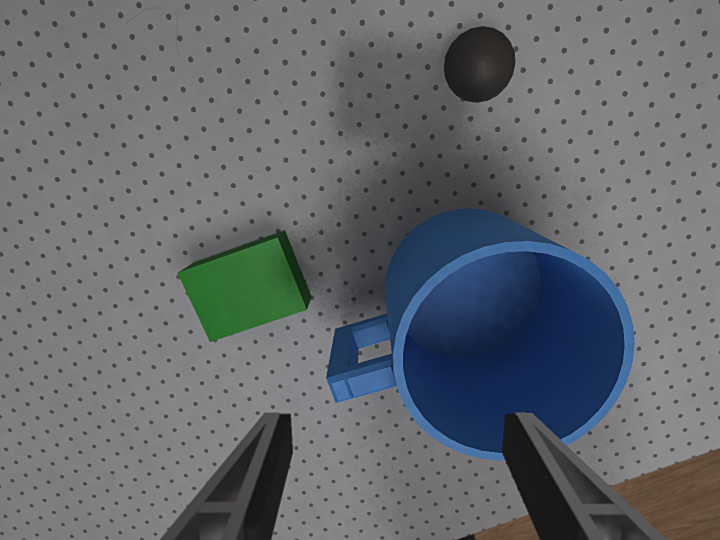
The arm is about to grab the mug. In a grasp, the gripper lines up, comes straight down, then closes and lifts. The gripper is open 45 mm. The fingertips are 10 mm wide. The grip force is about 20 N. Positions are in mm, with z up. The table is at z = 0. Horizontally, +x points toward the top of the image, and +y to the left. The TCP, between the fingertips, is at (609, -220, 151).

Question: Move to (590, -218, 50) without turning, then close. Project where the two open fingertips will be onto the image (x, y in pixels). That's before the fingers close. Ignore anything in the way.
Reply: (326, 331) and (428, 331)

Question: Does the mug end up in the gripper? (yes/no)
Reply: yes
